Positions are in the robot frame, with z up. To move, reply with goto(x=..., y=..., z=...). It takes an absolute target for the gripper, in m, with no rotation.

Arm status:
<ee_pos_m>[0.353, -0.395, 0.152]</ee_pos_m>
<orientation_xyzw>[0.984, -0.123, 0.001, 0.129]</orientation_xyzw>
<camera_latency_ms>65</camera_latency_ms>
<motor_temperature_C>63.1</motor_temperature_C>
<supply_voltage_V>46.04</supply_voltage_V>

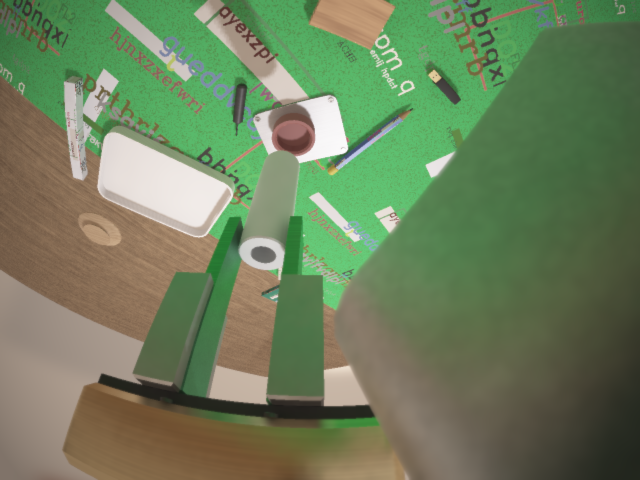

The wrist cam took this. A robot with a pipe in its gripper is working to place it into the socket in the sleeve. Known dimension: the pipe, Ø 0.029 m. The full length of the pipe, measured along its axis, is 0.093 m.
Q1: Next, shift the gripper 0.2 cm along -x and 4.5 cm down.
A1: goto(x=0.351, y=-0.395, z=0.107)
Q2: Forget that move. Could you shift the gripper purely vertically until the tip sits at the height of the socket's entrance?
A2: goto(x=0.353, y=-0.395, z=0.093)
